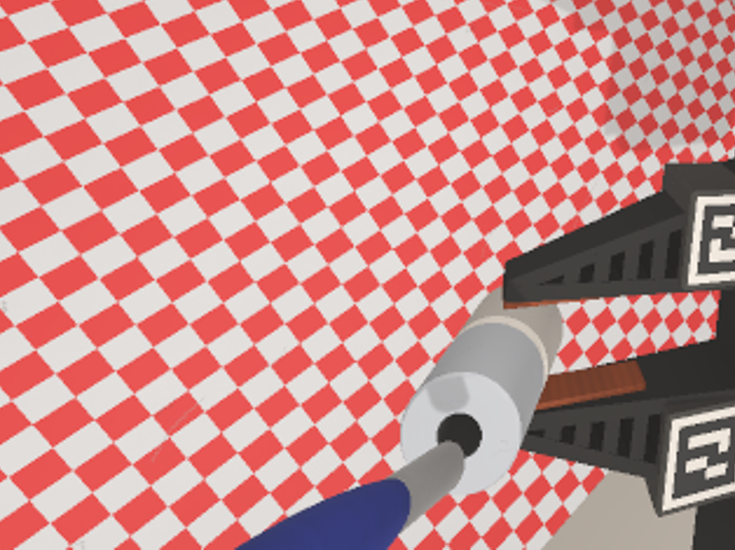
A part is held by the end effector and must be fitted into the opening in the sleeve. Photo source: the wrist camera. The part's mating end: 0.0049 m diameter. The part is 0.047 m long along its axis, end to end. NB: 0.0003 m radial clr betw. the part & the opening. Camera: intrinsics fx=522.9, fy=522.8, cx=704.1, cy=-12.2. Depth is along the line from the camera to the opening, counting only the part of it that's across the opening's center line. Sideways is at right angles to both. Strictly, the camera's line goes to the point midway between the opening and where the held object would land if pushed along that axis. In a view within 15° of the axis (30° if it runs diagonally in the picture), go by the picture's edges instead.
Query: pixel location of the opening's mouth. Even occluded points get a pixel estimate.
[459, 435]

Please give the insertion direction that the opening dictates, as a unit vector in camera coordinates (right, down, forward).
[-0.02, 0.03, 1.00]

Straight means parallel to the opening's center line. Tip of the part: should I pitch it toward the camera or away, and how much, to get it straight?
Toward, 23°

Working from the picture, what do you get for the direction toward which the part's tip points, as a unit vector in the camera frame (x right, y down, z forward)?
[0.01, 0.48, 0.88]

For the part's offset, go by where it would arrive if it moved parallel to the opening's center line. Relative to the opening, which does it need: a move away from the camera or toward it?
away

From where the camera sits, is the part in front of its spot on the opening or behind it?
in front

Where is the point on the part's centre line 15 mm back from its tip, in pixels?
[374, 518]

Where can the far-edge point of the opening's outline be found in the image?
[448, 455]

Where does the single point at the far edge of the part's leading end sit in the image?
[430, 490]

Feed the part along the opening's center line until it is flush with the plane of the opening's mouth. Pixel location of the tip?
[467, 426]

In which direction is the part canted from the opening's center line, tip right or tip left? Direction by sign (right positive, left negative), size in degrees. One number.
14

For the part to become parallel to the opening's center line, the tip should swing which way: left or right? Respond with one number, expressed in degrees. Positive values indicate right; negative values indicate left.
-14

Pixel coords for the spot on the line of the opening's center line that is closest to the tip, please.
[436, 477]

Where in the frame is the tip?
[445, 467]
